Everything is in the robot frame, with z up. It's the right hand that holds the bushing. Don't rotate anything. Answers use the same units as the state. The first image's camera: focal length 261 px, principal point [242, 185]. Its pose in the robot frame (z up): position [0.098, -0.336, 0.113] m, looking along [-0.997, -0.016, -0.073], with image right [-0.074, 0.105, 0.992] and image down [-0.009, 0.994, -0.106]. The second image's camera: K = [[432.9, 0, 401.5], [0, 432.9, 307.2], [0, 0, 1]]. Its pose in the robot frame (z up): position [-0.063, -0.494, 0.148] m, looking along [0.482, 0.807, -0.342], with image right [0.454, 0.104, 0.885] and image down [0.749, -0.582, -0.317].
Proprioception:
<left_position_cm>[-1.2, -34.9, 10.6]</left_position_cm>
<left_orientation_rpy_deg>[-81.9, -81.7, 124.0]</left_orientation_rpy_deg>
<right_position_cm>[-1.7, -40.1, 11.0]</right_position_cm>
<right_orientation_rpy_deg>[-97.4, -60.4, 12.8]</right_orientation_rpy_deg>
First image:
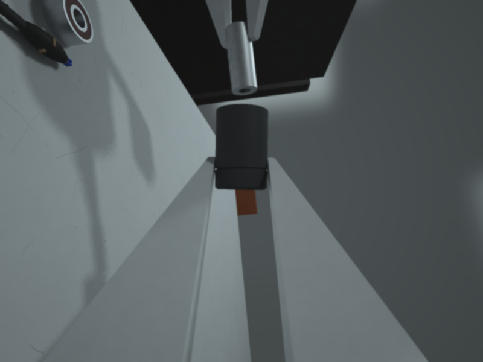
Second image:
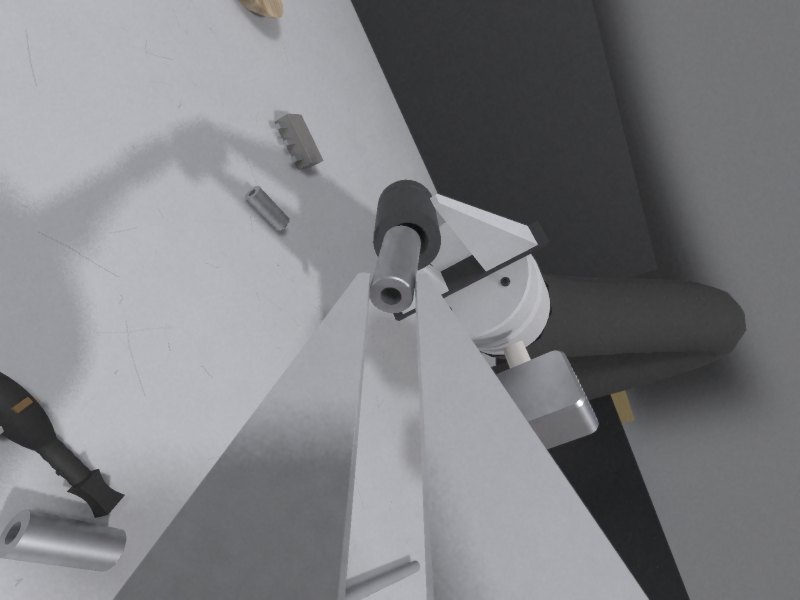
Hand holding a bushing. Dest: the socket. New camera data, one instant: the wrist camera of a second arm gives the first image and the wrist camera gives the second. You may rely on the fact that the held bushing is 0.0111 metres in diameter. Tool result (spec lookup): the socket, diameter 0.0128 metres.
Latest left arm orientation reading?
[-81.9, -81.7, 124.0]
